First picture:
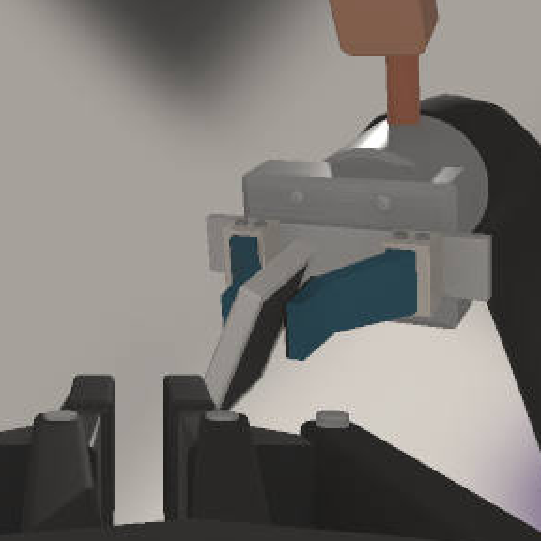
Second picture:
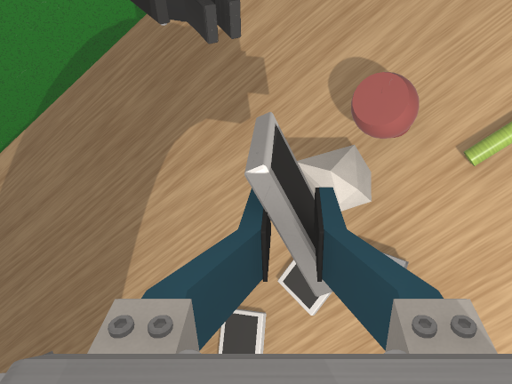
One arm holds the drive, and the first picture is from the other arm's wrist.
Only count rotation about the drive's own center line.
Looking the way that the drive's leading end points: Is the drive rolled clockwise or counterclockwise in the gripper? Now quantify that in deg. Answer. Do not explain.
25 degrees counterclockwise
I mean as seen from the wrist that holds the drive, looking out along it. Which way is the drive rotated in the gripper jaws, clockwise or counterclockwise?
counterclockwise
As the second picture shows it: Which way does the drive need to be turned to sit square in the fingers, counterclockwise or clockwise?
clockwise
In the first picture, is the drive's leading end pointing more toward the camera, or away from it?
toward
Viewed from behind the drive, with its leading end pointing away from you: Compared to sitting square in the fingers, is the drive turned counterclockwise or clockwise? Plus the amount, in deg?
25 degrees counterclockwise
